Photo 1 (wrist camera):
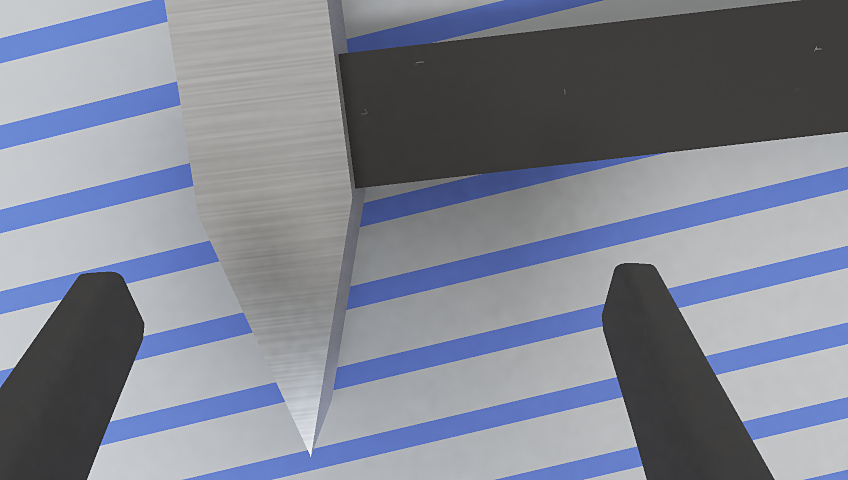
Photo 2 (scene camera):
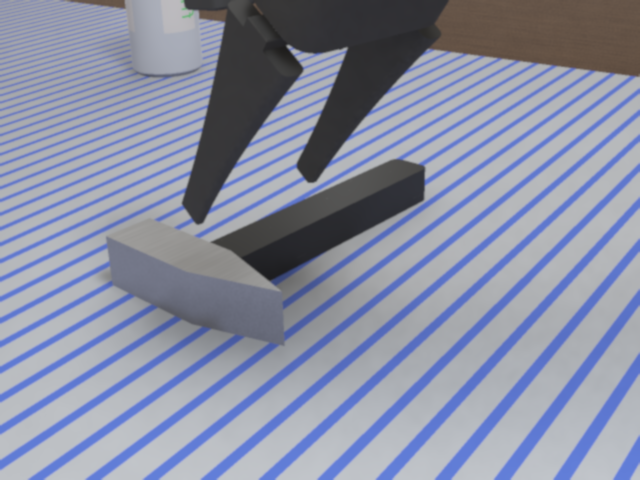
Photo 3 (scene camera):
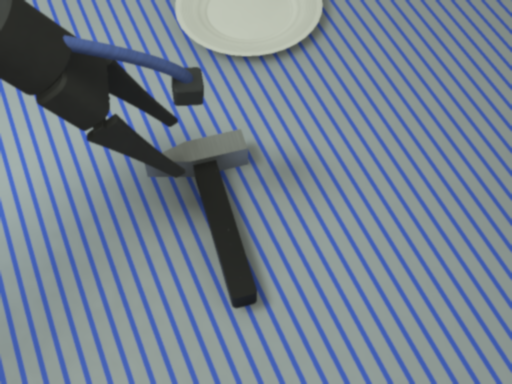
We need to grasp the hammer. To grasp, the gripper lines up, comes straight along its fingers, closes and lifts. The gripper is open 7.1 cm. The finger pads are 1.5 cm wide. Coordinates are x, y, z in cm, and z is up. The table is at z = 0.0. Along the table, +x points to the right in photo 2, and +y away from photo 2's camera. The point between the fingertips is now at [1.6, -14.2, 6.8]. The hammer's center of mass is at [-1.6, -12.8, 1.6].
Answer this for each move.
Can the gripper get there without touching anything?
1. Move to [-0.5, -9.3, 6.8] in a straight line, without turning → Yes.
